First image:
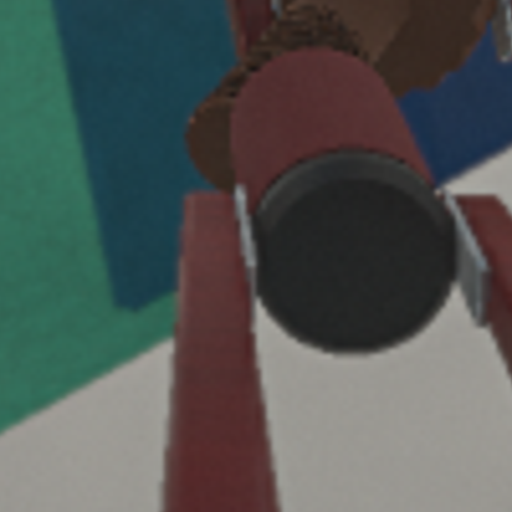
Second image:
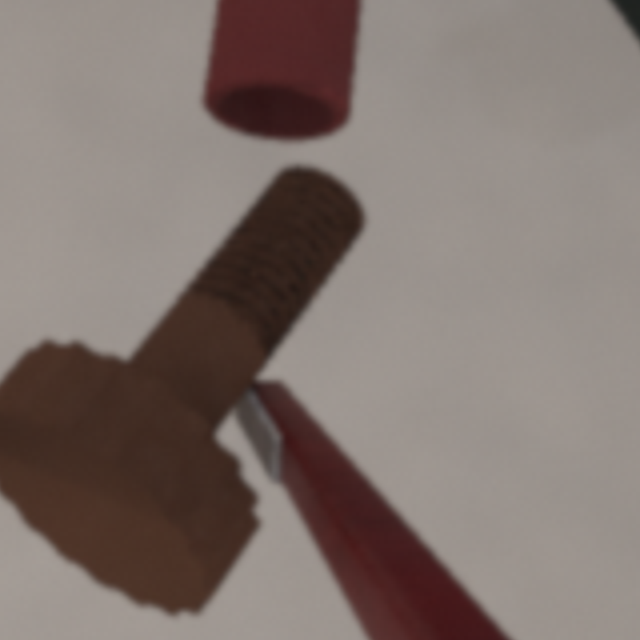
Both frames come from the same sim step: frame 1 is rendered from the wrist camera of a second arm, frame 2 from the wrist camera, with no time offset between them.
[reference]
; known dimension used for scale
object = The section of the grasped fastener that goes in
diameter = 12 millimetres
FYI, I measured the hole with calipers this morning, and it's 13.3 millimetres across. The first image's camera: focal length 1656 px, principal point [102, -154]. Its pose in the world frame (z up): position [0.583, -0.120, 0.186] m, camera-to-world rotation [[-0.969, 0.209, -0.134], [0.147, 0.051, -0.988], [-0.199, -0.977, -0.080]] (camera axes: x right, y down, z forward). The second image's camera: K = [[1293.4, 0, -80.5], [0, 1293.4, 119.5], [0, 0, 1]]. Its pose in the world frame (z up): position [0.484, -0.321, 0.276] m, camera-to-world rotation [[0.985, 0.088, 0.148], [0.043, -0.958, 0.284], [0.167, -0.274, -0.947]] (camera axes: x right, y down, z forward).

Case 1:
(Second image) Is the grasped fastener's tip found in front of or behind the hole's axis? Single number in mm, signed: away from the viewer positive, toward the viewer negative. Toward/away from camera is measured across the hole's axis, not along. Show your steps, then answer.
The second image: leading end at [320, 201], hole at [274, 112]
The first image: leading end at [234, 152], hole at [314, 128]
Let g be the gap along the axis, d the offset away from the second image's camera, and s the offset to the right in the second image
s ≈ 6.2 mm
In the second image it looks 9.7 mm out along the axis: 0.9 g + 0.43 d - 0.01 s = 9.7
In the first image it looks 0.0 mm out along the axis: 0.34 g - 0.82 d + 0.46 s = 0.0
Solving: g = 7.7 mm, d = 6.7 mm
Answer: 6.7

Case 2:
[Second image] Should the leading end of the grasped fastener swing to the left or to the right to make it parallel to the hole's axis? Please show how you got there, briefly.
Leading end at [320, 201]
30 mm back along its center line: [181, 383]
If it were straight, that would be at [292, 459]
The difference has a component of 118.0 px to the left
At about 9.75 px/mm, that's 118.0 / 9.75 = 12.1 mm
Its back end leans asin(12.1 / 30) = 24° that way, so its leading end points to the right
Answer: left

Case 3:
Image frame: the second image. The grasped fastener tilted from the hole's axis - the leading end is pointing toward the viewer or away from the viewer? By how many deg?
19° away

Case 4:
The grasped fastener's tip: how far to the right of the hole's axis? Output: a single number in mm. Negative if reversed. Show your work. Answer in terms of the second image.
Leading end at [320, 201], hole at [274, 112]
Gap along the axis ≈ 7.7 mm
Pushed straight in, it lands at [326, 142]
Its miss has a component of 54.9 px to the right
Scale that way ≈ 8.9 px/mm
Offset = 54.9 / 8.9 = 6.2 mm
Answer: 6.2
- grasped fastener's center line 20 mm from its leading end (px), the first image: [307, 64]
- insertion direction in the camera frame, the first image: [-0.02, 0.17, -0.99]
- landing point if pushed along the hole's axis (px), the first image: [238, 179]
